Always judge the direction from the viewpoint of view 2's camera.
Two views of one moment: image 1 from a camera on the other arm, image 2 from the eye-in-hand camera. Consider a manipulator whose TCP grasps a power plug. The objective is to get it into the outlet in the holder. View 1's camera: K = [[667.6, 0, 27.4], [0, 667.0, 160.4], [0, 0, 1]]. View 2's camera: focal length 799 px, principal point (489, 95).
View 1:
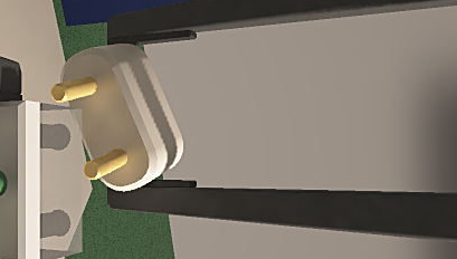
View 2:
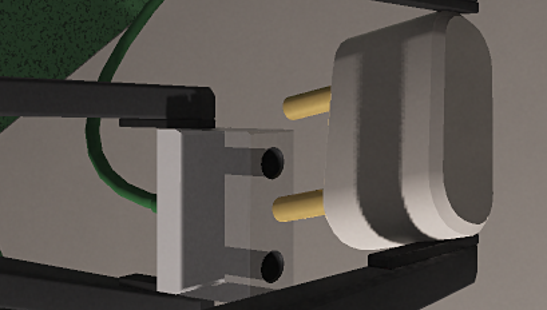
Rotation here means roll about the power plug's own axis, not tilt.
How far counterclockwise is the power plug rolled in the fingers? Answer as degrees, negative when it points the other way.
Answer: -20

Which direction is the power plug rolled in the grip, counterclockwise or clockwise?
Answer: Clockwise
